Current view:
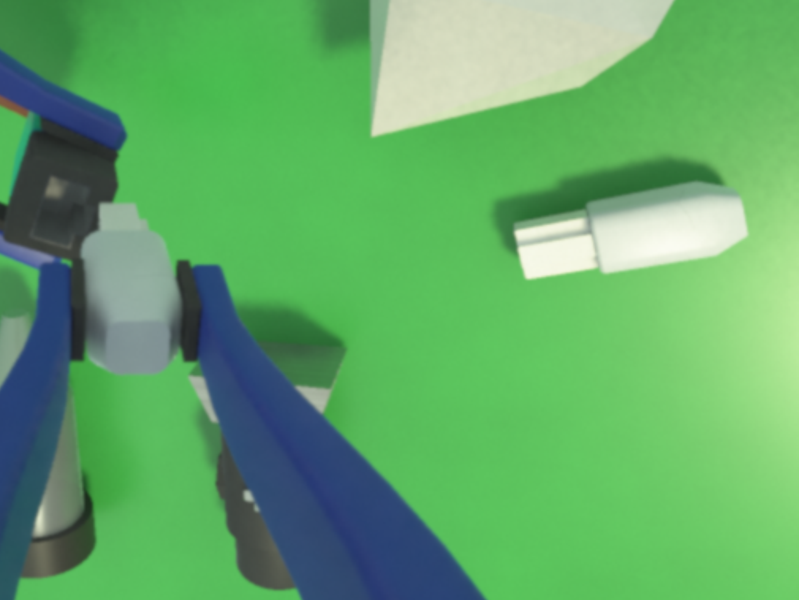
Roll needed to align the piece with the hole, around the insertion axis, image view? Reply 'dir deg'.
cw 18
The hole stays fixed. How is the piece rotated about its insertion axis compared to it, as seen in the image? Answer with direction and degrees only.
counterclockwise 18 degrees
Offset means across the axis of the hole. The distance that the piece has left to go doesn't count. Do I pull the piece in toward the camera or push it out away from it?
Pull it in toward the camera, 4.4 mm.
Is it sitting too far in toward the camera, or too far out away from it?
Too far out away from it
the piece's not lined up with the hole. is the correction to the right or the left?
to the left
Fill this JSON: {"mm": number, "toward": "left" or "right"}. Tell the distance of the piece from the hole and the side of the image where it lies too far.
{"mm": 10.3, "toward": "right"}
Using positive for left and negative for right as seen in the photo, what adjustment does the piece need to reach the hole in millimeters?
+10.3 mm
